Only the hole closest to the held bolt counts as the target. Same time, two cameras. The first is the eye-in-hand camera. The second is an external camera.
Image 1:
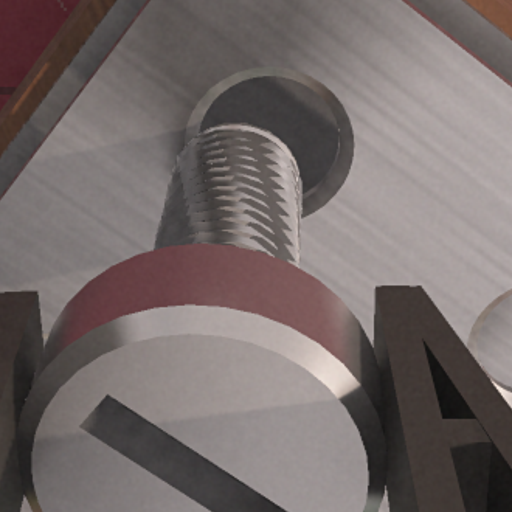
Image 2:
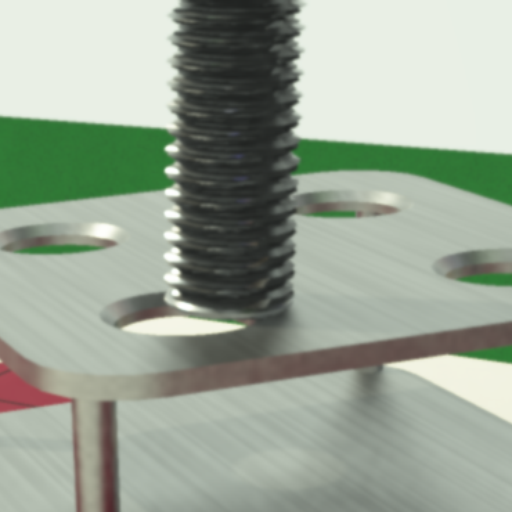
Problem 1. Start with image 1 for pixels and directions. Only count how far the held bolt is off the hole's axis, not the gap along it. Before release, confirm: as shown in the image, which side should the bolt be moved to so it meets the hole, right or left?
Right
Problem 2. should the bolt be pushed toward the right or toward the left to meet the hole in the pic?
toward the right
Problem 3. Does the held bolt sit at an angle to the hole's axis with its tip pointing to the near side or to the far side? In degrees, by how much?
0°
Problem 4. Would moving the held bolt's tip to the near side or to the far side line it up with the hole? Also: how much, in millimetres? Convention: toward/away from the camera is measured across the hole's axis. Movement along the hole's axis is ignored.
near side, 4.1 mm
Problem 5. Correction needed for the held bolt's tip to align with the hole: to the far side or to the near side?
near side
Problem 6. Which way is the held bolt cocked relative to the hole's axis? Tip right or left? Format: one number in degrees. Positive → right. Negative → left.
2
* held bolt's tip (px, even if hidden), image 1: [236, 181]
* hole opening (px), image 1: [269, 148]
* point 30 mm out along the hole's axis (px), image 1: [272, 265]
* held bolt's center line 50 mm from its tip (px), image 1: [206, 418]
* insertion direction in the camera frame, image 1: [0.02, -0.47, 0.88]
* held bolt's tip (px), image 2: [228, 303]
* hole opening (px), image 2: [184, 311]
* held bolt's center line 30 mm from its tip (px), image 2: [235, 49]
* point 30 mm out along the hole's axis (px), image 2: [178, 56]
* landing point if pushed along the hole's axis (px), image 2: [229, 306]
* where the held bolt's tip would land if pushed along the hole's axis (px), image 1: [236, 180]
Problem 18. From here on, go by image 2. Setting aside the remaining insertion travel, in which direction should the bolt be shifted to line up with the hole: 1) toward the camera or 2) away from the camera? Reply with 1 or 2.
1
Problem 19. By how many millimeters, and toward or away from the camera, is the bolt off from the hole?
1.8 mm away from the camera.
